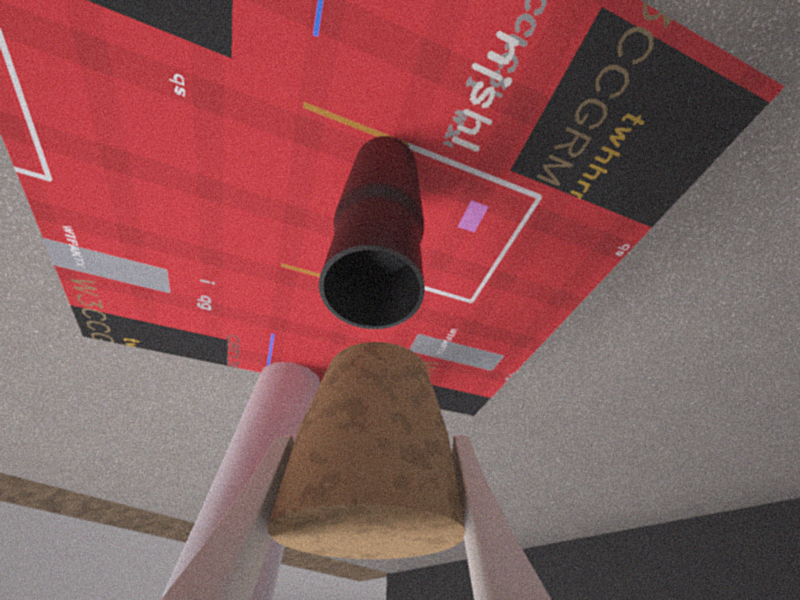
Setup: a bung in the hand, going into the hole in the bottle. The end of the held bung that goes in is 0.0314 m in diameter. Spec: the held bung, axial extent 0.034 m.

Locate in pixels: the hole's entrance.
x=372, y=291

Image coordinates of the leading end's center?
x=378, y=374

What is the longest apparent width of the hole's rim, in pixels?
97

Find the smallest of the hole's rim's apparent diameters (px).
76

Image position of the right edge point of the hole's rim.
x=419, y=296

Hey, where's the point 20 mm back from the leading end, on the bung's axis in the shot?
x=373, y=455

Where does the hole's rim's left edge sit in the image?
x=323, y=287

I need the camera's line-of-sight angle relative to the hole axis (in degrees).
38

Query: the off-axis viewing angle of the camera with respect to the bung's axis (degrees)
54

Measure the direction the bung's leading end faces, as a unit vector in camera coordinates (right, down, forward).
[0.00, -0.65, 0.76]

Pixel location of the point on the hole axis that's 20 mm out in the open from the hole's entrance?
x=367, y=335

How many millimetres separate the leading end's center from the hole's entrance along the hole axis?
33 mm

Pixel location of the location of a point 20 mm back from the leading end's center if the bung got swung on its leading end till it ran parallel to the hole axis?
x=372, y=455

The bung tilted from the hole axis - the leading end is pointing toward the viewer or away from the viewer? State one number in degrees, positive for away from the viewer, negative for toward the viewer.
-1
